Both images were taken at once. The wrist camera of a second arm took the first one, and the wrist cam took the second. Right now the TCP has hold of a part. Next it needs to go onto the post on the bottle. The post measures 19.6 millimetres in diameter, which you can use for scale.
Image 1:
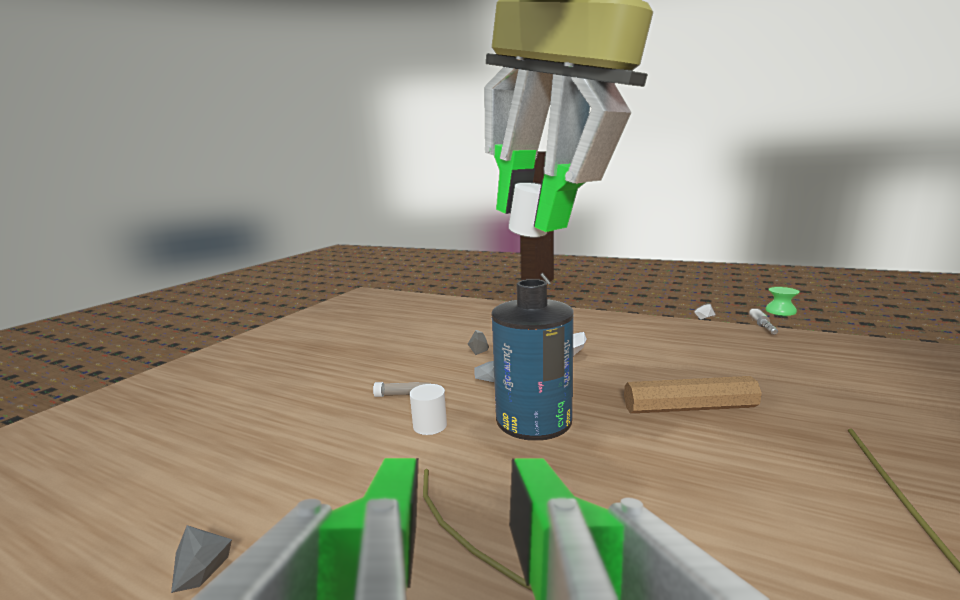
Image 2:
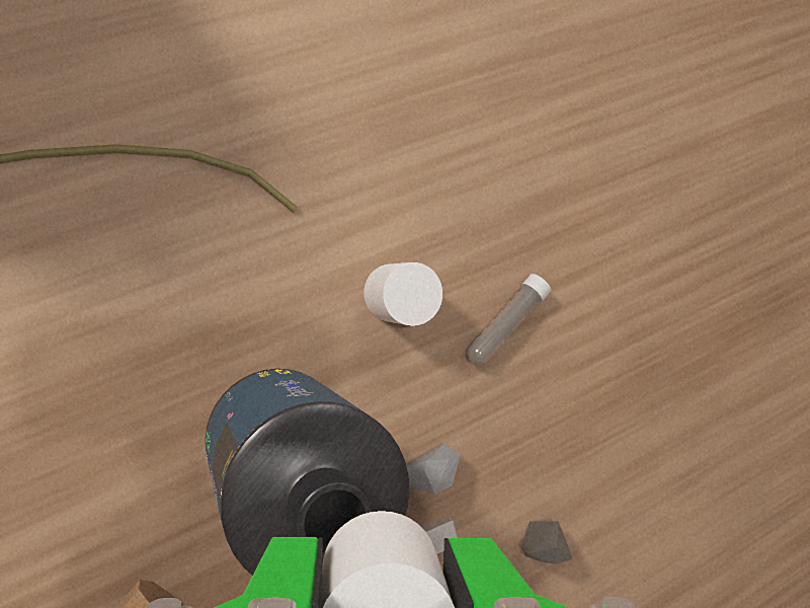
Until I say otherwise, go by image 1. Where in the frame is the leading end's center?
(527, 230)
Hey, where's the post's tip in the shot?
(531, 282)
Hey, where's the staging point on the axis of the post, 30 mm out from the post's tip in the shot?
(531, 236)
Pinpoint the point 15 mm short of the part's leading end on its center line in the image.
(531, 206)
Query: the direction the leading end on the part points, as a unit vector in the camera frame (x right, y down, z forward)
[-0.12, 0.88, 0.46]
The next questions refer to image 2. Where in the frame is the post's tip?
(335, 521)
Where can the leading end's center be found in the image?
(380, 567)
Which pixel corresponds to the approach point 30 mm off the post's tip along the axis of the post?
(368, 569)
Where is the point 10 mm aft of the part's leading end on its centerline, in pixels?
(382, 589)
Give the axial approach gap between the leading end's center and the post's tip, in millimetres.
34.3
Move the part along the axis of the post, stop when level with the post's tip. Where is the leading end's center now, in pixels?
(340, 513)
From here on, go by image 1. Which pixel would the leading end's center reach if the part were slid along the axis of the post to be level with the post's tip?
(528, 283)
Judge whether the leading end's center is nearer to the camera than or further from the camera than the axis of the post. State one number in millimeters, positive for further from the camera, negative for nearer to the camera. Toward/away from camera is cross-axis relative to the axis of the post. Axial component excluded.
-0.6
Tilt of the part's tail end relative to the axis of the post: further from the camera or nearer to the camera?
nearer
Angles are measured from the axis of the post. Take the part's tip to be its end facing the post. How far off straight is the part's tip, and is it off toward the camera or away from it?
9.8°, away from the camera
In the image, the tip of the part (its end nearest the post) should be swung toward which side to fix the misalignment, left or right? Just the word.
right
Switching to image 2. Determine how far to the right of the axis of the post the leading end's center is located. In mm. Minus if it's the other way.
+1.2
